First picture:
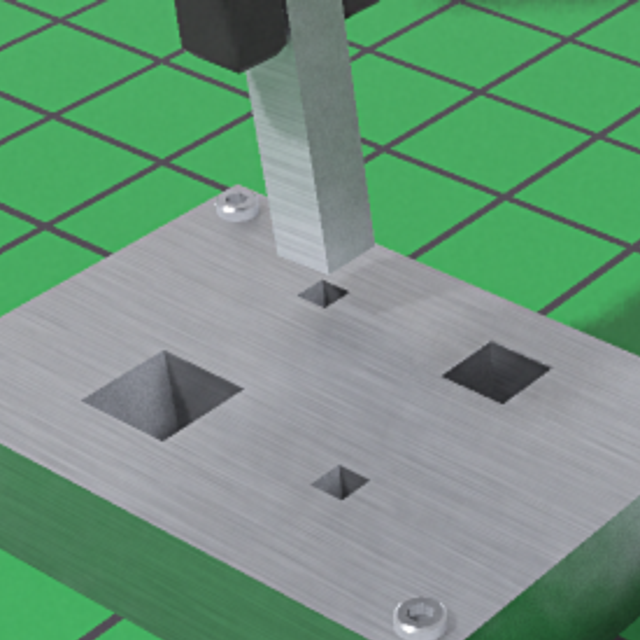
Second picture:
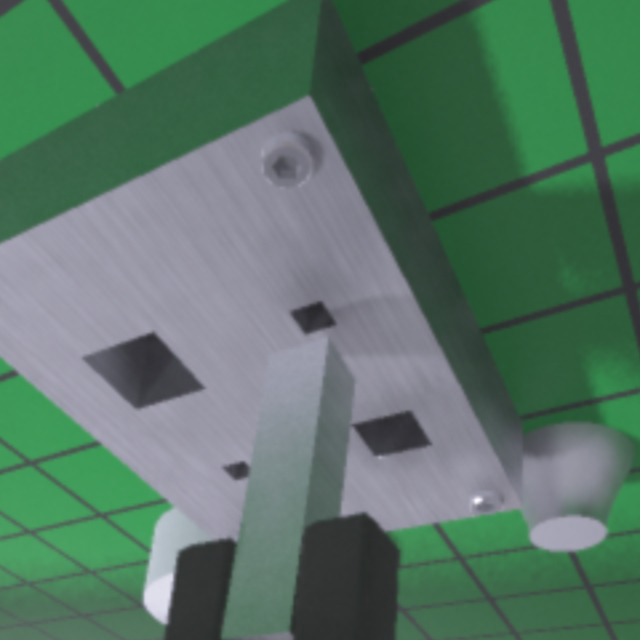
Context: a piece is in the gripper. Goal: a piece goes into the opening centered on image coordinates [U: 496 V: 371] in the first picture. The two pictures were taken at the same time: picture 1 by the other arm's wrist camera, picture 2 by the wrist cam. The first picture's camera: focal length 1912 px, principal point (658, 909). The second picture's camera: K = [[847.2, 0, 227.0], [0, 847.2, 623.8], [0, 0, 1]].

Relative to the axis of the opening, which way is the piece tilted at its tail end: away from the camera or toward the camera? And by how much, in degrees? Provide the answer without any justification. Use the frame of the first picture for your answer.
away, 1.4 degrees
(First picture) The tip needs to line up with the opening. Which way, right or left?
right
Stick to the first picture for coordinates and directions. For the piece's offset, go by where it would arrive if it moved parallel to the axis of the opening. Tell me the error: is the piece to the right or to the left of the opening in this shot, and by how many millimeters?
To the left, 21.3 millimeters
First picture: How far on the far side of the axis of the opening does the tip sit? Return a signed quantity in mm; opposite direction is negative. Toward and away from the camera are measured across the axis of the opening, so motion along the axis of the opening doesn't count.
19.5
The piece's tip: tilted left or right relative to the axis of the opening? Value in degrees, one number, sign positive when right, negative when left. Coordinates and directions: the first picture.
2.3
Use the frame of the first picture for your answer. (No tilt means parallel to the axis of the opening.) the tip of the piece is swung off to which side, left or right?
right
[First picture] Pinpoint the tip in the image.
(326, 250)
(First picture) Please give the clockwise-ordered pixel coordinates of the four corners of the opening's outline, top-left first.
(440, 375), (490, 340), (552, 367), (502, 403)
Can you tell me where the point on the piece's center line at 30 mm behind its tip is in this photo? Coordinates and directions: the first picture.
(291, 24)
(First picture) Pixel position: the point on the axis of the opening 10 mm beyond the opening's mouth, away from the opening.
(493, 303)
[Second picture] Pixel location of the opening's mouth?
(391, 435)
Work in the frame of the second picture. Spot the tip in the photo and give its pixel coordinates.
(312, 367)
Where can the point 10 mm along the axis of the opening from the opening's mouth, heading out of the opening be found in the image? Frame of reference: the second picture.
(389, 485)
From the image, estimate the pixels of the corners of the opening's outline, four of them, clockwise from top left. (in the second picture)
(351, 425), (410, 410), (432, 445), (375, 458)
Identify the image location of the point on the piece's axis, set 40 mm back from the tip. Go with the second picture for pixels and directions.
(277, 618)
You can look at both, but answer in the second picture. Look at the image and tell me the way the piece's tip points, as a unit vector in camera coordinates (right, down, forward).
[0.15, -0.90, 0.41]
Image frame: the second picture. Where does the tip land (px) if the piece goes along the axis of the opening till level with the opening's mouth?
(316, 327)
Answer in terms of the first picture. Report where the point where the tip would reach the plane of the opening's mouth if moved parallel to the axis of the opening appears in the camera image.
(332, 299)
